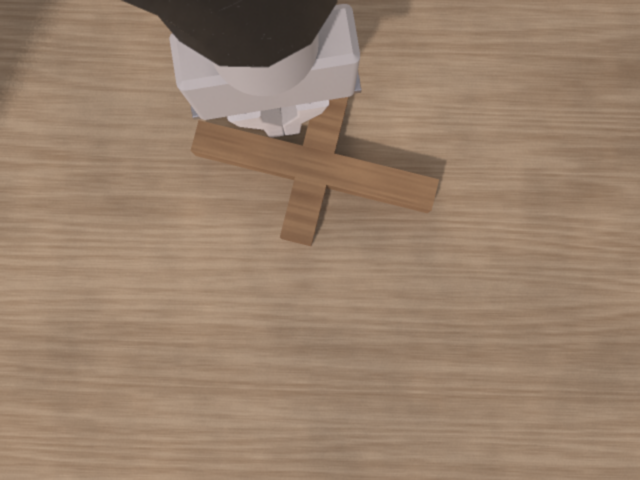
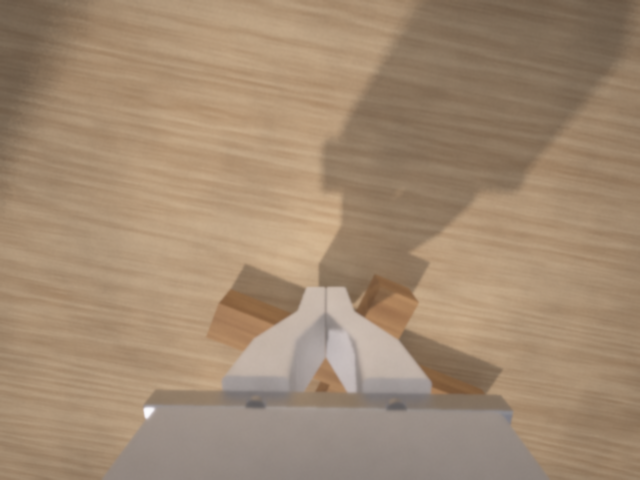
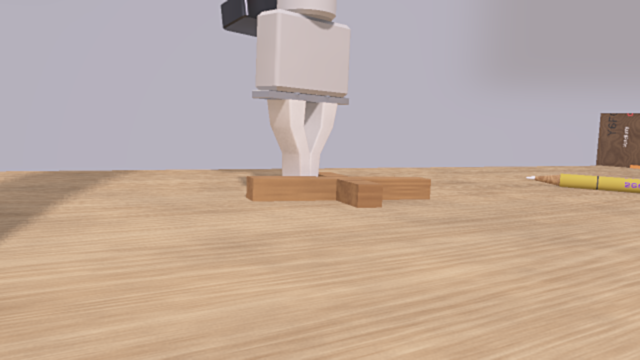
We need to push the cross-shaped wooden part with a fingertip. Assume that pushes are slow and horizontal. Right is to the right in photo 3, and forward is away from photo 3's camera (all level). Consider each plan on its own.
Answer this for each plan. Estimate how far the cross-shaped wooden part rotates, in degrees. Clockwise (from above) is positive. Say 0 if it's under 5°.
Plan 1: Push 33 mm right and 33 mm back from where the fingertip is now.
-28
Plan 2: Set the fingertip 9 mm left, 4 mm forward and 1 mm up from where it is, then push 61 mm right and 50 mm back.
-39
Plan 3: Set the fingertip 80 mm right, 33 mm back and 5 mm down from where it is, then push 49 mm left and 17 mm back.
33
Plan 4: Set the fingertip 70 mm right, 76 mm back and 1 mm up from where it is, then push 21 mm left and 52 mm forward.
-13
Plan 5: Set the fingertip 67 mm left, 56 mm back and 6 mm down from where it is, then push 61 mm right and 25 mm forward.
0
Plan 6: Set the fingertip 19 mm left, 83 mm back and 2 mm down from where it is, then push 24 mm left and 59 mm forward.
25
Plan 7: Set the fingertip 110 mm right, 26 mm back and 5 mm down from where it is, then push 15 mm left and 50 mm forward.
-21
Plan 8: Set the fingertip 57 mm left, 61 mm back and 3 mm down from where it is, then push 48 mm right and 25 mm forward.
0
